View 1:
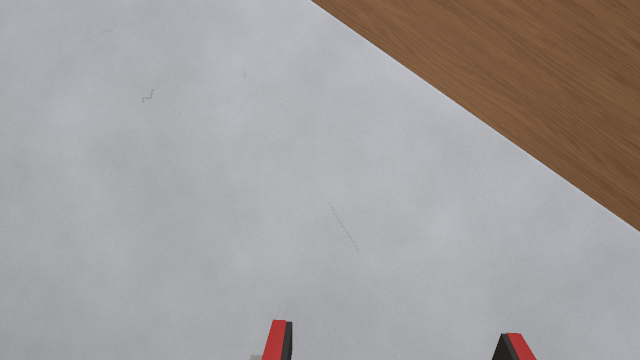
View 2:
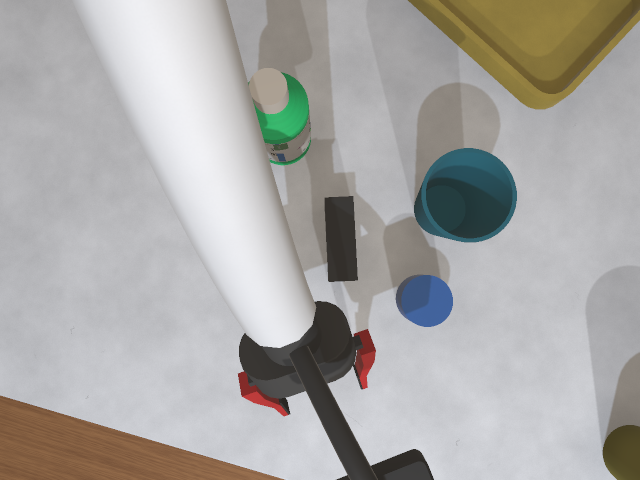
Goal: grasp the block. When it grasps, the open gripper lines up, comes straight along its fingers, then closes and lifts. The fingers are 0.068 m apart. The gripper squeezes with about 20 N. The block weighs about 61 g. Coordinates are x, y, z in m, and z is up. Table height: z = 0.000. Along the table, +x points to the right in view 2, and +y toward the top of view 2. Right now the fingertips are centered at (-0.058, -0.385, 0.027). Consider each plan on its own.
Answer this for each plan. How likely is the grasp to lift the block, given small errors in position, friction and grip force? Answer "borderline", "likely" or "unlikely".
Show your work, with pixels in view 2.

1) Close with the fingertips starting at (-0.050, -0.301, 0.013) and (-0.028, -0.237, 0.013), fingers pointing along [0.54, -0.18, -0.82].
Open fingertips: (332, 301) and (354, 235)
Their height above the table: 0.013 m
Way in: a finger hits the block at (336, 220).
Answer: unlikely

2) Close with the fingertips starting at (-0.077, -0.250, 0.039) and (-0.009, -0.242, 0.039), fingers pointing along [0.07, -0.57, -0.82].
Open fingertips: (302, 247) and (376, 239)
Their height above the table: 0.039 m
Way in: clear.
Between the pads: nothing. They close 0.005 m short of it.
Answer: unlikely

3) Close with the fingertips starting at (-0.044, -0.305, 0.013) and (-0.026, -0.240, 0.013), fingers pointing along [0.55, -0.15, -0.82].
Open fingertips: (337, 306) and (356, 238)
Their height above the table: 0.013 m
Way in: a finger hits the block at (337, 224).
Answer: unlikely
